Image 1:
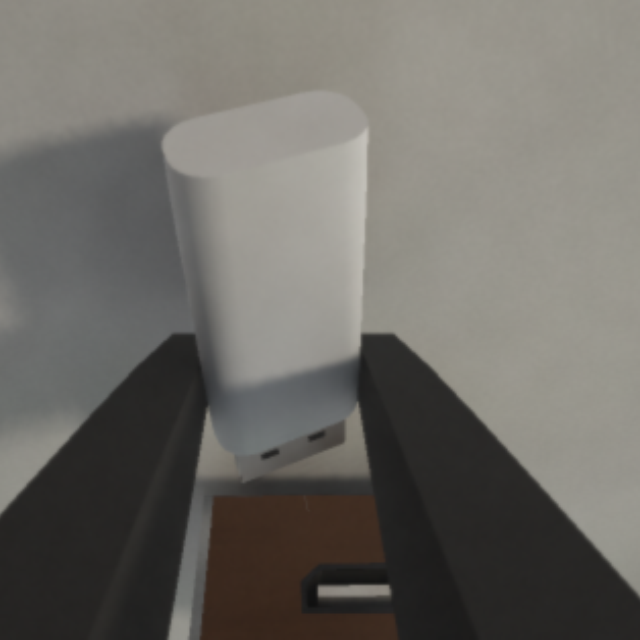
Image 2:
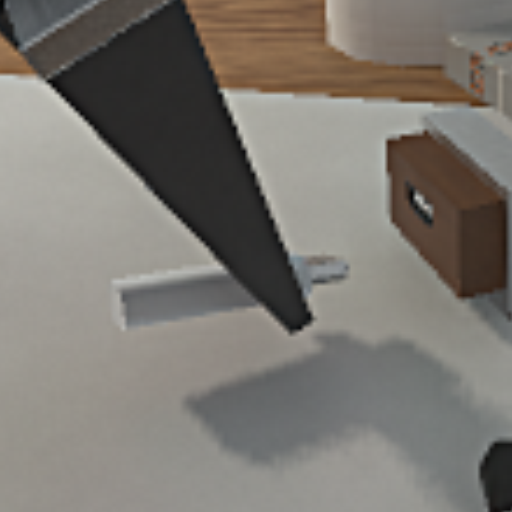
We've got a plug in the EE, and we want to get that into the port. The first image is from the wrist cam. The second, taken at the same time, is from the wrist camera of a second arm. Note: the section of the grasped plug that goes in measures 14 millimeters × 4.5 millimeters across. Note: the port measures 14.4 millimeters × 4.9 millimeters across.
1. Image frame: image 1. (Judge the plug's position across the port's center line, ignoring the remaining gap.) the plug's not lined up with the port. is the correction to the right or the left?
to the right

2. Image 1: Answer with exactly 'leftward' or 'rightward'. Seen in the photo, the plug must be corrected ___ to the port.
rightward

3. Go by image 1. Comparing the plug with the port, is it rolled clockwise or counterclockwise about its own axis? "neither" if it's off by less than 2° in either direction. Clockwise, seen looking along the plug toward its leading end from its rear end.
Counterclockwise

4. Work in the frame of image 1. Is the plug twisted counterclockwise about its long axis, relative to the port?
Yes

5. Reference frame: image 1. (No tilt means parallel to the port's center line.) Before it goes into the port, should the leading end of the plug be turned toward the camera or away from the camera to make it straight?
toward

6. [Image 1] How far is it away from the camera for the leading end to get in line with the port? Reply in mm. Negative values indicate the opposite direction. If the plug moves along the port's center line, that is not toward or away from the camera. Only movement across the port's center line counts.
-5

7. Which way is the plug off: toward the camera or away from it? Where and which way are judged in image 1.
Away from the camera, 5 mm.
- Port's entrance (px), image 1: [357, 587]
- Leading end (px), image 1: [288, 448]
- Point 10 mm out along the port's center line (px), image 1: [361, 548]
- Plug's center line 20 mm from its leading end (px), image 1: [281, 349]
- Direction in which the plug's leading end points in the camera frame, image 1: [0.04, 0.81, 0.58]
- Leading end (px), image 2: [337, 267]
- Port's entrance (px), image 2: [419, 205]
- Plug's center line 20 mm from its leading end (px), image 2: [250, 282]
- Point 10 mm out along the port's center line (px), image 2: [378, 214]
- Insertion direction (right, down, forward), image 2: [0.95, -0.22, 0.21]
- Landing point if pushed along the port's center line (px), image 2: [437, 244]
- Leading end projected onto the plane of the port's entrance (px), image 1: [289, 548]

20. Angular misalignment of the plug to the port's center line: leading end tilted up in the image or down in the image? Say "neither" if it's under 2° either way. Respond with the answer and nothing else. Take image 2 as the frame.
Down

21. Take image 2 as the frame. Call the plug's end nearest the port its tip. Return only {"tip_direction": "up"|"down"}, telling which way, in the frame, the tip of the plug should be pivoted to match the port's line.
{"tip_direction": "up"}
